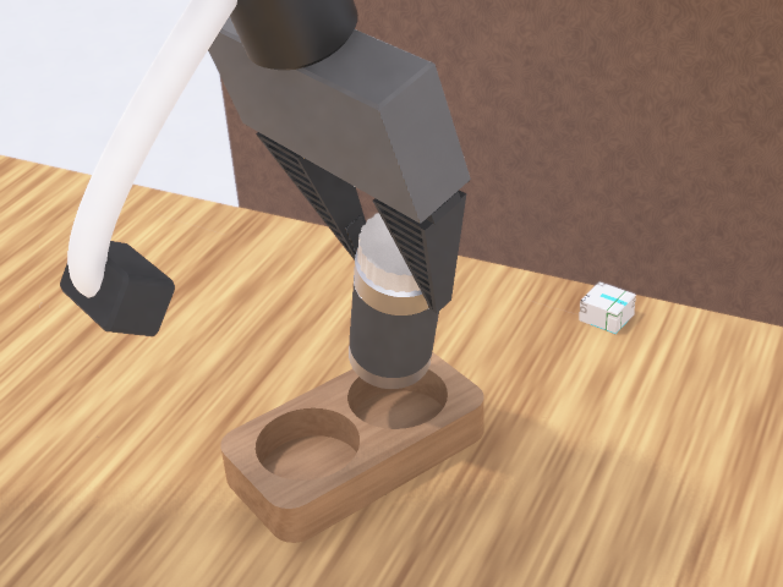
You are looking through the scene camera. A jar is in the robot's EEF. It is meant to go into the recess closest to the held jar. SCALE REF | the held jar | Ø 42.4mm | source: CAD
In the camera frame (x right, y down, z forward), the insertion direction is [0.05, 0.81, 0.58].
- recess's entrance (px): [397, 395]
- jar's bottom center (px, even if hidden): [389, 356]
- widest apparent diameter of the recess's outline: 100 px
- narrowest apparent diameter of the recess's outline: 65 px
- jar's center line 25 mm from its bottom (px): [393, 327]
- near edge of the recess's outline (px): [399, 428]
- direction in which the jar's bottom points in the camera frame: [-0.07, 0.62, 0.78]
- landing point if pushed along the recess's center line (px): [391, 386]
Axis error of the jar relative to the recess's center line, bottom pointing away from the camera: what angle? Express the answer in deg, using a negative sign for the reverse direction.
16.2
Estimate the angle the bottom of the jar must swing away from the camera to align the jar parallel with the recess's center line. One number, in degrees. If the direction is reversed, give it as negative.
-16.2
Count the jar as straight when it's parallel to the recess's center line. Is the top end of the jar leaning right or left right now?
Right
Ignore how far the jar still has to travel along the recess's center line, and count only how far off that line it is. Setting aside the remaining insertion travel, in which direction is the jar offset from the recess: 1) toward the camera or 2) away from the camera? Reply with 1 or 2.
2
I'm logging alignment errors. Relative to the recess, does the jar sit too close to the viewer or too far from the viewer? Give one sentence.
It sits too far from the viewer.
